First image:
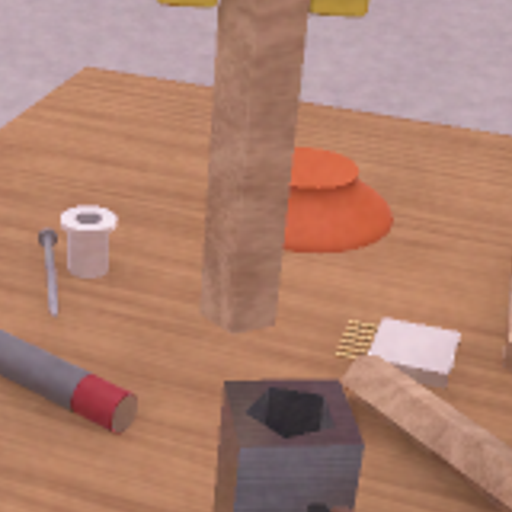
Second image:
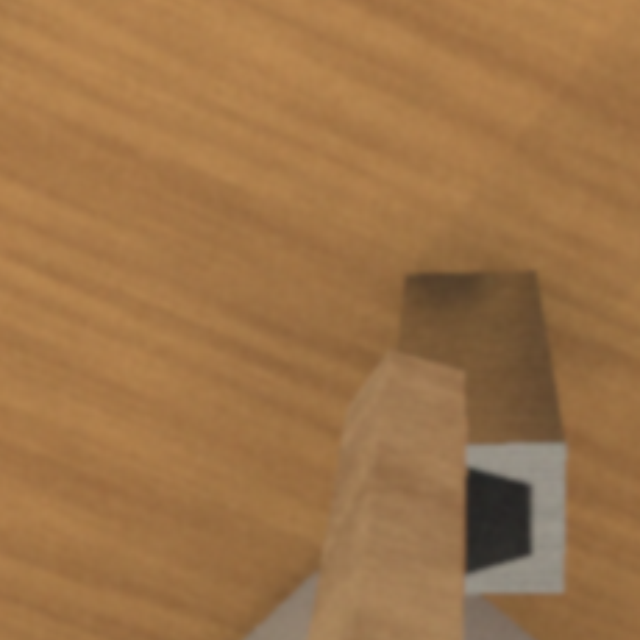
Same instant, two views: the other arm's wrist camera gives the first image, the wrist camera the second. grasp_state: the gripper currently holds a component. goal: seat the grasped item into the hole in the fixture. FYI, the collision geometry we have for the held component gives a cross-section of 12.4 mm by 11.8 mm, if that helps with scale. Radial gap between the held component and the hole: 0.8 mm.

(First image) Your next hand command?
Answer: Tilt the component's rear end 4° away from the camera, pivoting on its tip. Move the component 10 mm right and 15 mm toward the camera. Then guide it straight in.
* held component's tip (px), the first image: (239, 313)
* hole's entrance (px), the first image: (291, 411)
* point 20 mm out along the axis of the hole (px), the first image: (305, 299)
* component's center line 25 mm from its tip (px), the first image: (251, 174)
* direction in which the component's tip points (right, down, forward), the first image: [-0.01, 0.79, 0.62]
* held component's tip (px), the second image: (412, 406)
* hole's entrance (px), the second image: (477, 520)
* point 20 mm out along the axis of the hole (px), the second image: (480, 615)
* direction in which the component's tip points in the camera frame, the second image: [0.06, -0.47, 0.88]
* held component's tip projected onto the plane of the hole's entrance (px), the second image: (414, 377)
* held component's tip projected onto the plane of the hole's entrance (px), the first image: (235, 354)
